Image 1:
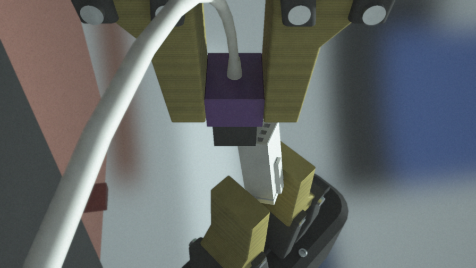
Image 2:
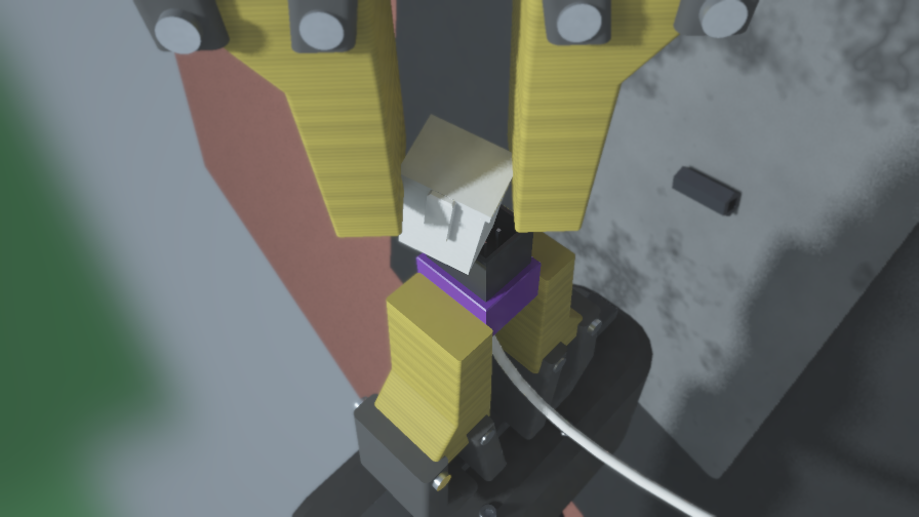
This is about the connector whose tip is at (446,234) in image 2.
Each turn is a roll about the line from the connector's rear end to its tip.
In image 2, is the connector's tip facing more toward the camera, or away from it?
away
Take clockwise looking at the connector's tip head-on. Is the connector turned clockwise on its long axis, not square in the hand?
no
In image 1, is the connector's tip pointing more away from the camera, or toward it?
toward
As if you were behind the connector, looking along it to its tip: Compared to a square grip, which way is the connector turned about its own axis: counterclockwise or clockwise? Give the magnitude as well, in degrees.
27° clockwise
